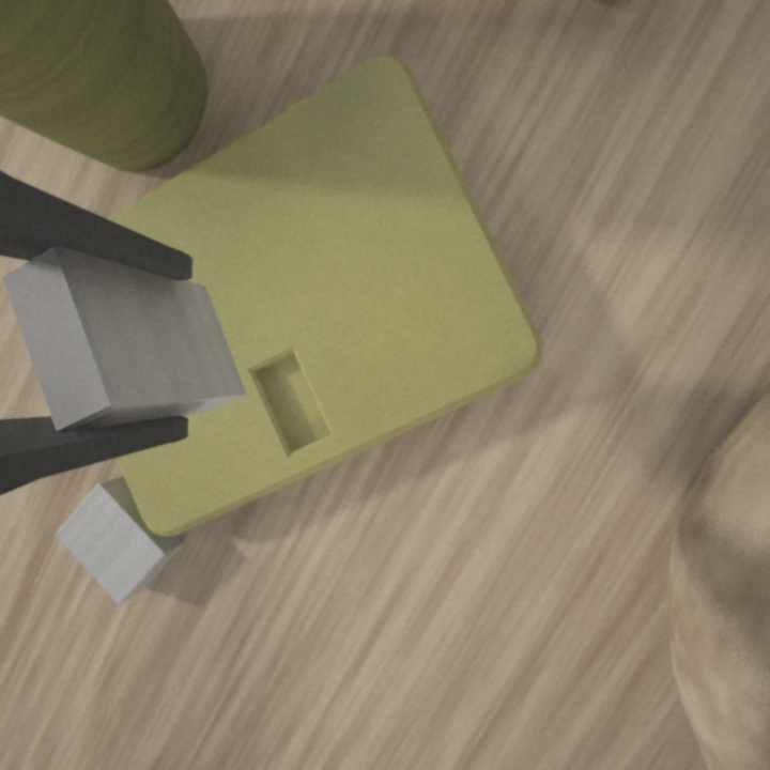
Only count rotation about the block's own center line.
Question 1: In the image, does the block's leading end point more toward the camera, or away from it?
Away
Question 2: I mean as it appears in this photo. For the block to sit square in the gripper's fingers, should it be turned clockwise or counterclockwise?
Clockwise
